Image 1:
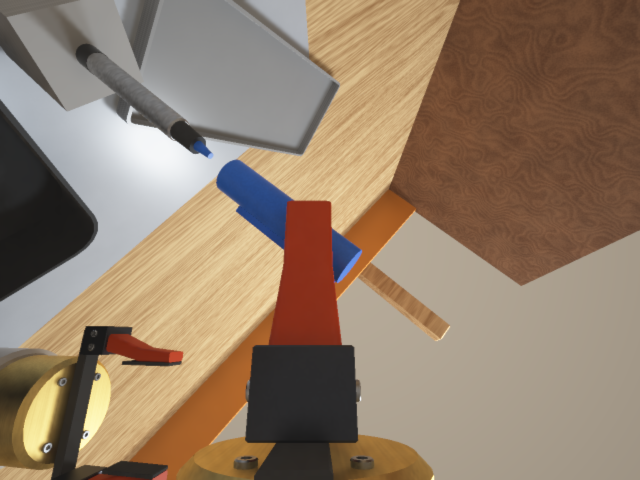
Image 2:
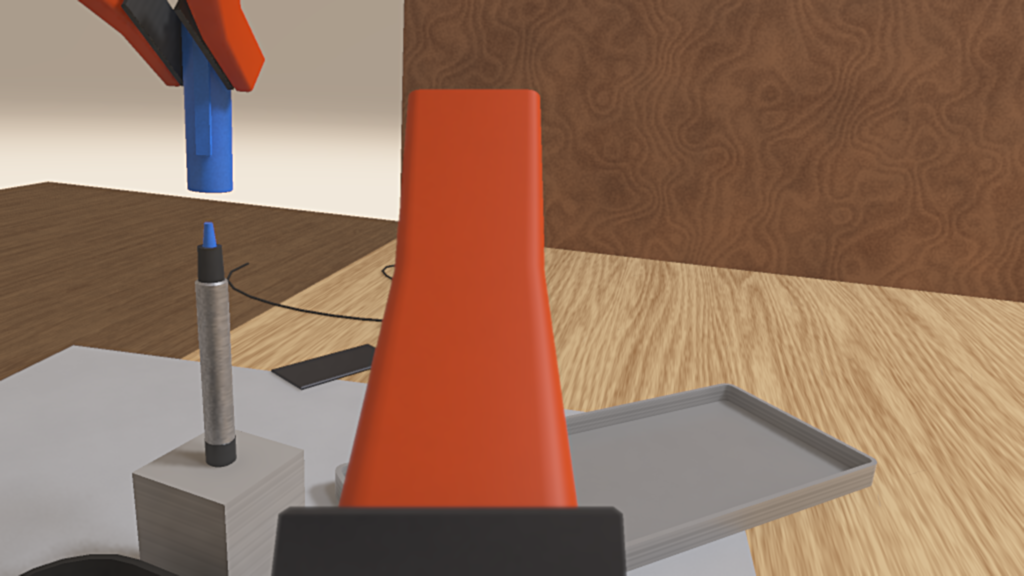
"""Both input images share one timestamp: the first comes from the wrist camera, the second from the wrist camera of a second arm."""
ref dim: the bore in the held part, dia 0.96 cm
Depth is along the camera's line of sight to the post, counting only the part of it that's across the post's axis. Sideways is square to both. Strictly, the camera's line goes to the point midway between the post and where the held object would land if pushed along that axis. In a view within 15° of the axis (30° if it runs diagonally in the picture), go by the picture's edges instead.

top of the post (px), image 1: [210, 156]
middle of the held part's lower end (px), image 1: [230, 175]
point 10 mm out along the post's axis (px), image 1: [228, 170]
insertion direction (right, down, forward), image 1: [-0.75, -0.61, 0.27]
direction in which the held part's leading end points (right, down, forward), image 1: [-0.77, -0.59, 0.25]
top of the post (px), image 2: [208, 223]
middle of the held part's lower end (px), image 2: [210, 190]
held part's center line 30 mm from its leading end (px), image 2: [207, 89]
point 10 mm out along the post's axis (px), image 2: [206, 191]
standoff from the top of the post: 10.6 mm
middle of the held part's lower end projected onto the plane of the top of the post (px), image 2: [212, 224]
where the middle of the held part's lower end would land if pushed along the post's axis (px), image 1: [211, 159]
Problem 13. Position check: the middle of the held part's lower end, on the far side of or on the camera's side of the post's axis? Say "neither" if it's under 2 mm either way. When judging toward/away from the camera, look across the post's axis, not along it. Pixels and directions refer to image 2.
neither
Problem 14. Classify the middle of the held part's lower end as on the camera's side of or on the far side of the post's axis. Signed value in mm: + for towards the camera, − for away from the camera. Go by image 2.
1.3
